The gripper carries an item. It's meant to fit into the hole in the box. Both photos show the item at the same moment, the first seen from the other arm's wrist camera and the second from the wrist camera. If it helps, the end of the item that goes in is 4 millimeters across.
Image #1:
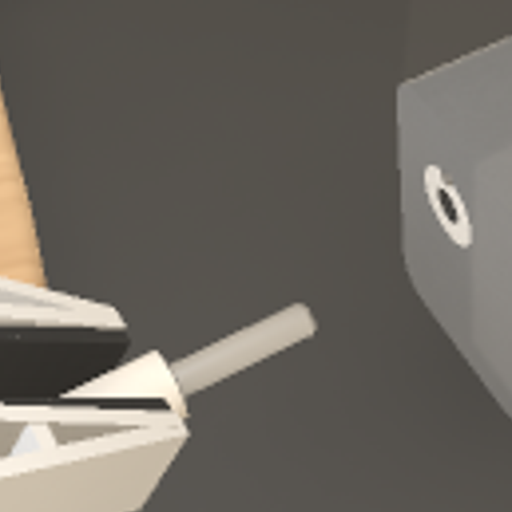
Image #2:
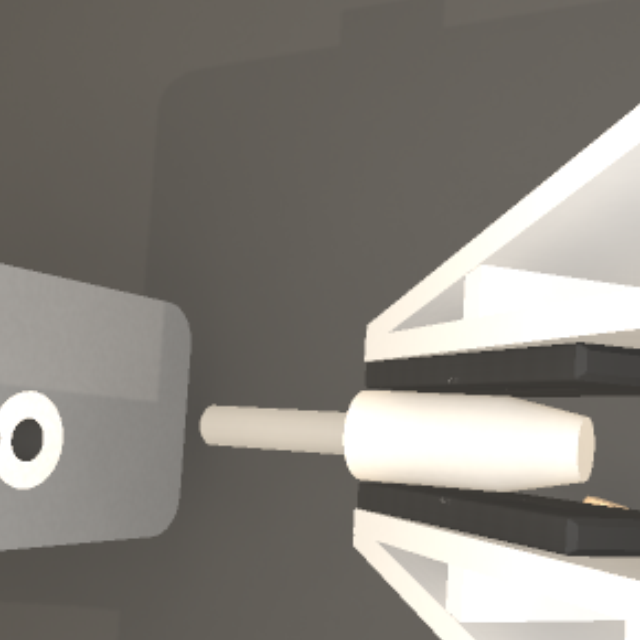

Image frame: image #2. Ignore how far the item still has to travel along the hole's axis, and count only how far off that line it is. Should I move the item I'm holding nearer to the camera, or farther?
I should move it nearer.
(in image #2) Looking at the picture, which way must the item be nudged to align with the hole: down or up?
Down
